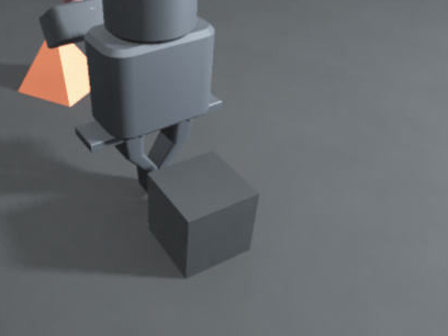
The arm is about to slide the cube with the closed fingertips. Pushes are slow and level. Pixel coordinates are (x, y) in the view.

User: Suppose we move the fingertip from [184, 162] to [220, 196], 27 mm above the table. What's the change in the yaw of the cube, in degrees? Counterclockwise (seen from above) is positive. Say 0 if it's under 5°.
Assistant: -28
